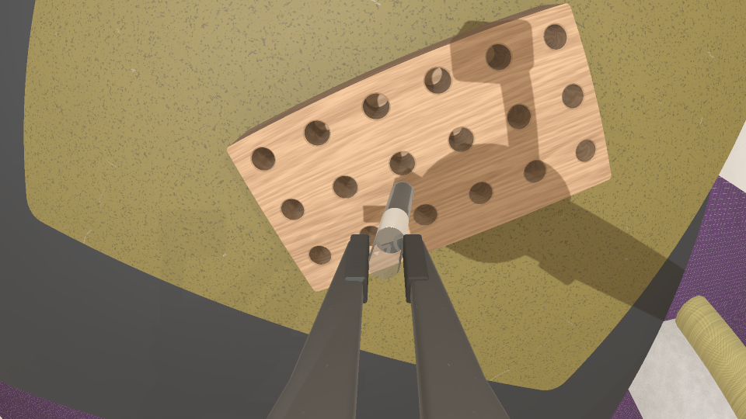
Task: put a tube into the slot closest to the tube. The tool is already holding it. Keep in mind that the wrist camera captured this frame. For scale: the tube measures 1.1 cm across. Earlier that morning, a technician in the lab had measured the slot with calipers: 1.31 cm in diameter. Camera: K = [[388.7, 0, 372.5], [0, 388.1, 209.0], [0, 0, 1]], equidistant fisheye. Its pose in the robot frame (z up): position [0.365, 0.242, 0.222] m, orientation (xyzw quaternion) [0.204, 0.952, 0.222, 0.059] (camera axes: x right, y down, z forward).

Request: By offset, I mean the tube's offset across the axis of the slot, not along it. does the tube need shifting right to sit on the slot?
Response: yes
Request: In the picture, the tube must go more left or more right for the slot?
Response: More right
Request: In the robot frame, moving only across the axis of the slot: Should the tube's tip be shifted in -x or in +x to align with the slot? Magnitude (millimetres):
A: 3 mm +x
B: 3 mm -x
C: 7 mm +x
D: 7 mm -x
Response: B
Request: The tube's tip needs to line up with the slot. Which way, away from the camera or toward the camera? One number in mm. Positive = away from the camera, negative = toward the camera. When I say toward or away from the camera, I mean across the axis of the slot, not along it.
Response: -8
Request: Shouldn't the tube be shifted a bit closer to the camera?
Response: Yes
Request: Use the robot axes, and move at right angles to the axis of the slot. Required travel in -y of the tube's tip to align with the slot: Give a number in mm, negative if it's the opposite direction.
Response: 7
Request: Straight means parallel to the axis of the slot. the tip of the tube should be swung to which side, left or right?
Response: left
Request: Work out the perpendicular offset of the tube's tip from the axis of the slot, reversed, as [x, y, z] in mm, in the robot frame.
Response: [-3.5, -6.9, 0.0]
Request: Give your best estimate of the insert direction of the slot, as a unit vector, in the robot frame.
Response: [0.00, 0.00, -1.00]
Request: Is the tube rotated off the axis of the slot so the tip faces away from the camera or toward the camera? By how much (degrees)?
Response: 4° away
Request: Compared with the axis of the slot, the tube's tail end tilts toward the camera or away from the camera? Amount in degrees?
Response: 4° toward
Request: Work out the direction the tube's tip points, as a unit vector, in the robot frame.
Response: [-0.11, 0.10, -0.99]
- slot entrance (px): (402, 164)
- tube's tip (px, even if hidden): (403, 190)
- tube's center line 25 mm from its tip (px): (397, 210)
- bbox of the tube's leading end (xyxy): [393, 180, 413, 199]
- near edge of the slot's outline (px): (400, 152)
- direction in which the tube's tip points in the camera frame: [0.16, -0.40, 0.90]
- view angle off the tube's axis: 22°
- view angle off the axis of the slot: 20°
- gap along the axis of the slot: 16 mm
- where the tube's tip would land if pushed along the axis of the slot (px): (401, 177)
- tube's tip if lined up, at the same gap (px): (404, 175)
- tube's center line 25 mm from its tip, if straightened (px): (405, 213)
